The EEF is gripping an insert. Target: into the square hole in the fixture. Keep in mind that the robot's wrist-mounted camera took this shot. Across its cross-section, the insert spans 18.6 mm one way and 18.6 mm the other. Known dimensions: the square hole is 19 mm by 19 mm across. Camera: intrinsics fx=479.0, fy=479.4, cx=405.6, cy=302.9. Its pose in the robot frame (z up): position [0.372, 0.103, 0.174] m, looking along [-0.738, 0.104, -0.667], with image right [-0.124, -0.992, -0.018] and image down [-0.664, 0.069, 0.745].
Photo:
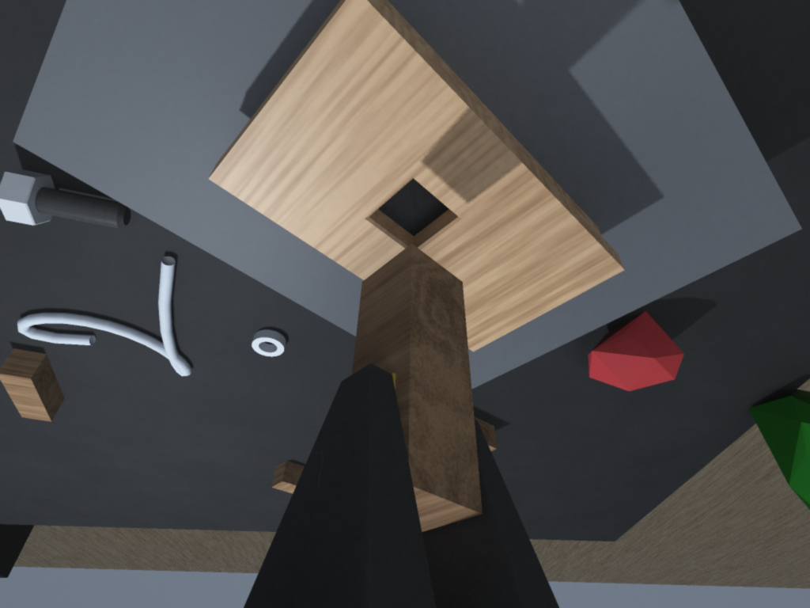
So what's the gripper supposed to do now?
It's lined up and straight, so guide it straight in.
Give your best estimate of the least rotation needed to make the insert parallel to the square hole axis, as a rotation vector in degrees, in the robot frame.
[0, 0, 0]
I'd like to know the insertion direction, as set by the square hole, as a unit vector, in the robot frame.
[0.00, 0.00, -1.00]
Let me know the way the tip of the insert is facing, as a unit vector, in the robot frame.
[0.00, 0.00, -1.00]
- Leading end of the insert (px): [412, 281]
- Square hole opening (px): [413, 218]
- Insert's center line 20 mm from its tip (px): [411, 342]
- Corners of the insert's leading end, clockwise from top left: [362, 281], [411, 243], [462, 281], [412, 314]
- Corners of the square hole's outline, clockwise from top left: [368, 218], [413, 179], [458, 218], [413, 252]
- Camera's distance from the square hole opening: 14.5 cm
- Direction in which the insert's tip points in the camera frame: [0.02, -0.74, 0.67]
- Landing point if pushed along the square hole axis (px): [413, 218]
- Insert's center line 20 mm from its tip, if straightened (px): [411, 342]
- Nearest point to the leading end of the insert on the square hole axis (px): [412, 281]
